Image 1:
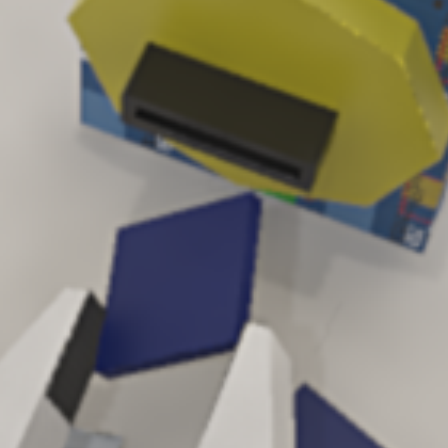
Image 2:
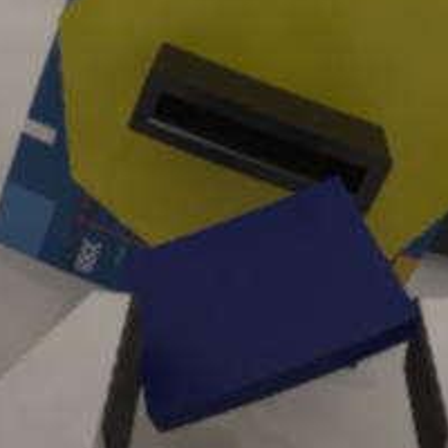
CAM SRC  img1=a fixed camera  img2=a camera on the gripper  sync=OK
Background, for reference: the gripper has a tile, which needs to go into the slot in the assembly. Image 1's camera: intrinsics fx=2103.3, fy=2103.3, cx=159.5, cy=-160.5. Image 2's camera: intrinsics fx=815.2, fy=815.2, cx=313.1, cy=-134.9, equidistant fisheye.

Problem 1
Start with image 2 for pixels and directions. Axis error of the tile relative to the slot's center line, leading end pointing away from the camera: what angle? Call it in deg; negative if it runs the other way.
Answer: -4
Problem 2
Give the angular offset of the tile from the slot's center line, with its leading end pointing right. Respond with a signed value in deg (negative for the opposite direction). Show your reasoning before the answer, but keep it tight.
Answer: Leading end at (234, 227)
30 mm back along its center line: (277, 347)
If it were straight, that would be at (223, 336)
The difference has a component of 54.9 px right
At about 7.23 px/mm, that's 54.9 / 7.23 = 7.6 mm
Its tail end leans asin(7.6 / 30) = 15° that way, so its leading end points left
=> -15
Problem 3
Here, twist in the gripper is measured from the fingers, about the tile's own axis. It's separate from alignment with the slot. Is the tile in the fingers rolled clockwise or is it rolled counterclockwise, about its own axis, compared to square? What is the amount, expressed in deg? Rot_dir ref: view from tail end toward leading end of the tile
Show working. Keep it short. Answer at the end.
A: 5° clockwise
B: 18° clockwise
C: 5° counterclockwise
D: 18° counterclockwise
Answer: Across its leading end, its midline runs from (127, 265) to (341, 185)
Square in the fingers, that would run from (118, 238) to (345, 213)
So it's rolled about 18° counterclockwise
=> D
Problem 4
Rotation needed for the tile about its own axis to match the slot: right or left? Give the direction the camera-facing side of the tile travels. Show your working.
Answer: Across its leading end, its midline runs from (127, 265) to (341, 185)
Matched to the slot, that would run from (123, 202) to (335, 246)
So it's rolled about 41° left
=> Right
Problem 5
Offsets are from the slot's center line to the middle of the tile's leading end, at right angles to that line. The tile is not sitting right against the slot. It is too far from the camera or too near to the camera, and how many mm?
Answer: Too far from the camera, by 9.1 mm.
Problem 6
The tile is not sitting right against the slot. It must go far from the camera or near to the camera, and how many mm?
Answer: Near to the camera, by 9.1 mm.
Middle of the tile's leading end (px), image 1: (188, 213)
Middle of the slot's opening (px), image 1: (215, 143)
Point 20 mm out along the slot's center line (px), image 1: (182, 215)
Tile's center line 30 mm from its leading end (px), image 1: (172, 333)
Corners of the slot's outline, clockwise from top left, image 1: (134, 106), (299, 168), (297, 181), (134, 119)
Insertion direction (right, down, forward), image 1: [0.38, -0.72, 0.58]
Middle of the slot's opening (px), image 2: (260, 147)
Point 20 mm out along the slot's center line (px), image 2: (257, 201)
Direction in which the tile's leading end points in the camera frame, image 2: [-0.28, -0.20, 0.94]
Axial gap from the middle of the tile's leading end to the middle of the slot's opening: 14.1 mm
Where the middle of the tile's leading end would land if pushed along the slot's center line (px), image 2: (238, 188)
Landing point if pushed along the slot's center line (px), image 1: (211, 163)
